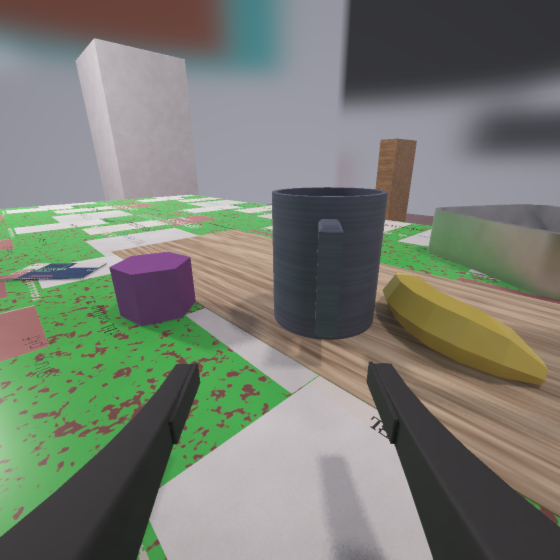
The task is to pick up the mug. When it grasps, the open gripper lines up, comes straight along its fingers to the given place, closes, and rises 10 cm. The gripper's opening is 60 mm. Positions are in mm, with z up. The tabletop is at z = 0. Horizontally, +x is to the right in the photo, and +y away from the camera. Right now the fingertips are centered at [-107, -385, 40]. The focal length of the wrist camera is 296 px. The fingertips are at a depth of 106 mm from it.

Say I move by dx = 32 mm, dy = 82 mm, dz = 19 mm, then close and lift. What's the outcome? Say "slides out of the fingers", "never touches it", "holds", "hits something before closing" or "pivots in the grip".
holds
